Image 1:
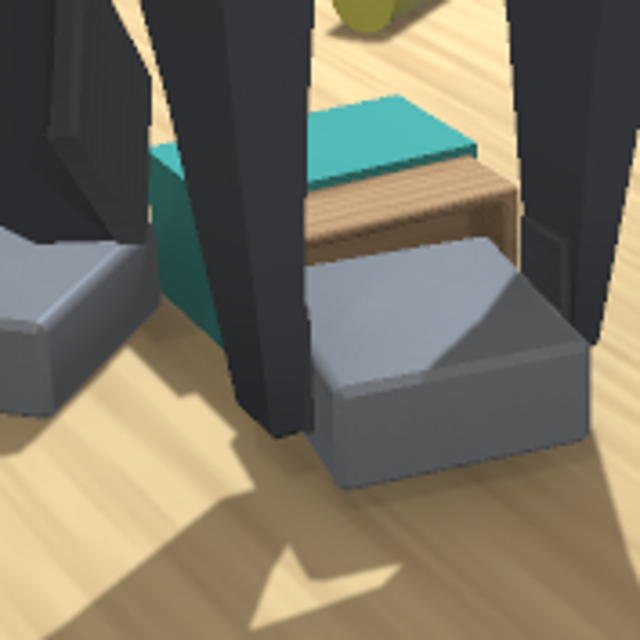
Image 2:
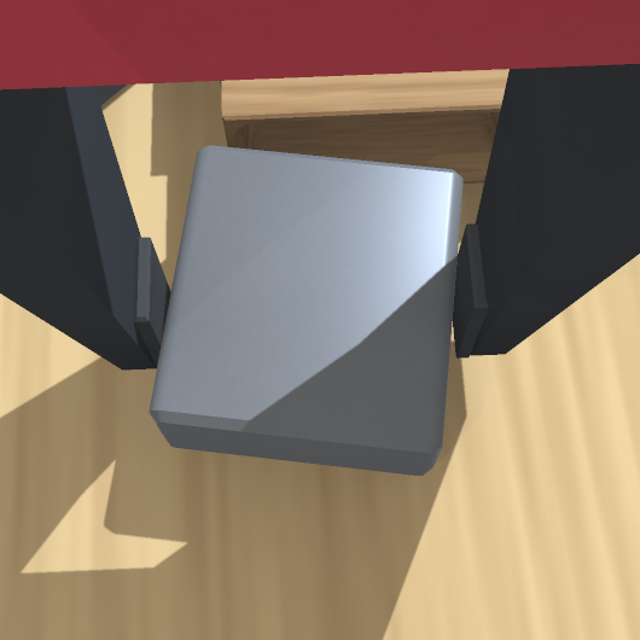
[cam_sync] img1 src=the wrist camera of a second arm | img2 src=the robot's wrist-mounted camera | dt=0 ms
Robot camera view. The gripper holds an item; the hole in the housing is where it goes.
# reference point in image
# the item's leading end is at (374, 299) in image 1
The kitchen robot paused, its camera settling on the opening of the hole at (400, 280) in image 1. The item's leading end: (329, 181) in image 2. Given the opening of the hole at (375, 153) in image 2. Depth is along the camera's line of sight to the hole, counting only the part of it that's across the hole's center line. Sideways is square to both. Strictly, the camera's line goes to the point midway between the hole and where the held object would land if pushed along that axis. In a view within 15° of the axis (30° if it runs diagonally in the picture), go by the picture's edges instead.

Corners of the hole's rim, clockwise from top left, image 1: (284, 258), (506, 203), (508, 300), (290, 360)
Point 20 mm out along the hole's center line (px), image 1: (466, 330)
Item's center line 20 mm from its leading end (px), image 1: (419, 357)
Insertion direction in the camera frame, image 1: [-0.54, -0.31, 0.78]
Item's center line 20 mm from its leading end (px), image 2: (313, 311)
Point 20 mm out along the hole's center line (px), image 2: (384, 280)
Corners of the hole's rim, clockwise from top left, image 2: (240, 127), (515, 115), (496, 176), (249, 186)
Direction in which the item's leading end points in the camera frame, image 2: [0.12, -0.93, 0.35]
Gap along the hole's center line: 4.4 mm
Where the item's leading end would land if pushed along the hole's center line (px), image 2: (328, 154)
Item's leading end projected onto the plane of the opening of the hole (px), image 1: (360, 288)
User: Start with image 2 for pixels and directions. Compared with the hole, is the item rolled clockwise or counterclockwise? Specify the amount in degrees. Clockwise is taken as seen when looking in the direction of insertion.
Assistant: Clockwise, 0.2°
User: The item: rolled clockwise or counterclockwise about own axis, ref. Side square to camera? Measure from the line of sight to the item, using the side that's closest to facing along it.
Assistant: Counterclockwise
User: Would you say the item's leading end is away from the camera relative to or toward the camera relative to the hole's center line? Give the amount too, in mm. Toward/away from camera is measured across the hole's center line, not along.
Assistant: Toward, 0.6 mm
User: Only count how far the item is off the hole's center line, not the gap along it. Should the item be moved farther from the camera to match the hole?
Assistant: Yes
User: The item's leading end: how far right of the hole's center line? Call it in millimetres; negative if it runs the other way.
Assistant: -6.7
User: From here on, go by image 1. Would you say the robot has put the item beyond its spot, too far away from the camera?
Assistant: No
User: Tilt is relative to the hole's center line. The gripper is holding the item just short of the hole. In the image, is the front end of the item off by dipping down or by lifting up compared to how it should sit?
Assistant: up
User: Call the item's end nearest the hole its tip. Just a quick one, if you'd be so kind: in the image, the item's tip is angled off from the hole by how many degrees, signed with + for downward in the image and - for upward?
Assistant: -6.9°
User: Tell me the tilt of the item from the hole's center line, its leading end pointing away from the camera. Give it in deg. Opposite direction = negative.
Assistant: 6.0
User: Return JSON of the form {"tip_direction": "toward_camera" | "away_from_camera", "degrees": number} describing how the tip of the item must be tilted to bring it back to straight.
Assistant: {"tip_direction": "toward_camera", "degrees": 6.0}
